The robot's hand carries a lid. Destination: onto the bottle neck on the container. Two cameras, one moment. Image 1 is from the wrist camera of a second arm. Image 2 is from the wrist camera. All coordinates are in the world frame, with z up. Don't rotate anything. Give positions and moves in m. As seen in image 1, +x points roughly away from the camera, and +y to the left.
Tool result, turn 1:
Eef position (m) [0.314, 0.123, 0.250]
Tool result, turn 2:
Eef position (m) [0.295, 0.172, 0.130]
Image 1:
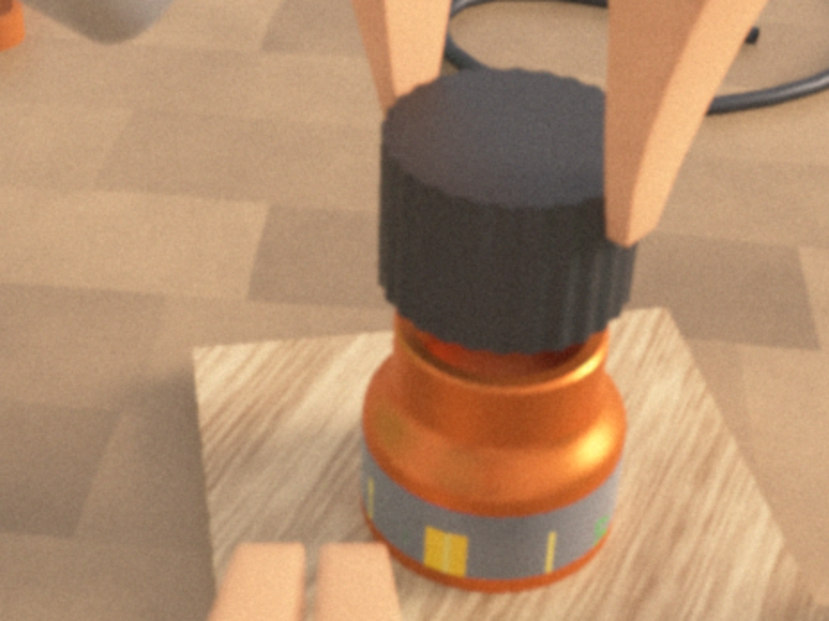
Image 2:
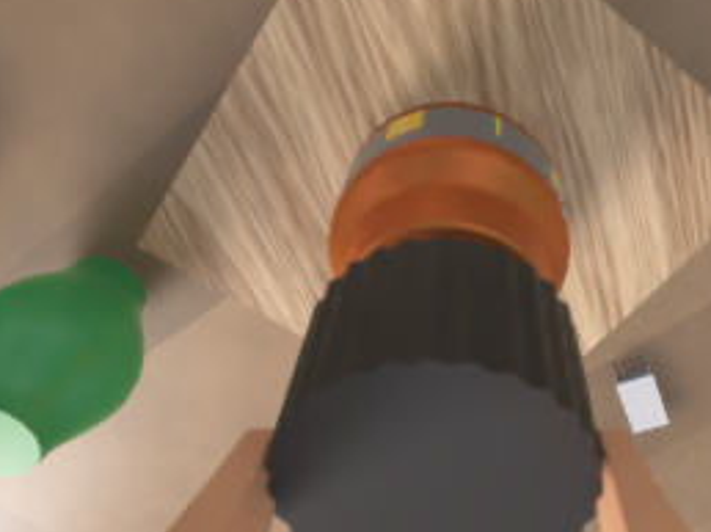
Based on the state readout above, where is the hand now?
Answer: [0.295, 0.172, 0.130]

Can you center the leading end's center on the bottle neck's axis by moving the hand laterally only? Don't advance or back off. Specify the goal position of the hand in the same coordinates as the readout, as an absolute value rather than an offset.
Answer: [0.296, 0.172, 0.130]

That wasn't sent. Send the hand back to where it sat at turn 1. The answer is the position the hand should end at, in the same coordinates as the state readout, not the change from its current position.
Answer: [0.314, 0.123, 0.250]
